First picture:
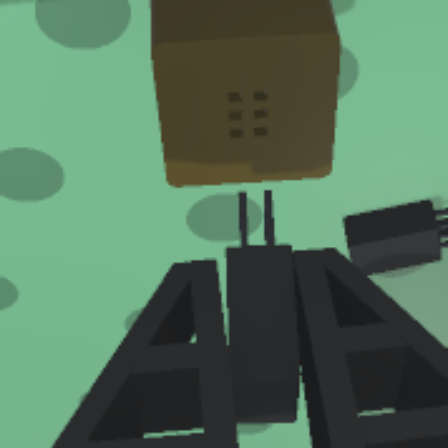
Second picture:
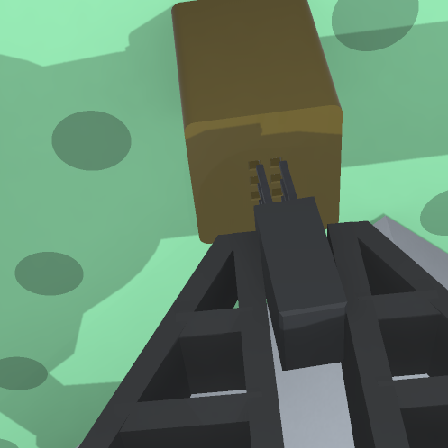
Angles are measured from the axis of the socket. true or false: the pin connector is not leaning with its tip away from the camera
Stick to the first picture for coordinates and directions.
true

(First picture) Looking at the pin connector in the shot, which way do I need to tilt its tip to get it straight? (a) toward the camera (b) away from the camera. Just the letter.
b

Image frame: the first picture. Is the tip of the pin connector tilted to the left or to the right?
The tip is tilted to the right.

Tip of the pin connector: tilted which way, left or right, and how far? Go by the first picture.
2° to the right

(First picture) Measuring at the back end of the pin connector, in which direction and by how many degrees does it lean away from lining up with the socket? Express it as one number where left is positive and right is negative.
+2°

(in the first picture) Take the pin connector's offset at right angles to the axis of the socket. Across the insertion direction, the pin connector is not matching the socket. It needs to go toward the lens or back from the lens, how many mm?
Toward the lens, 6.3 mm.

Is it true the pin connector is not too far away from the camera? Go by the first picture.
No
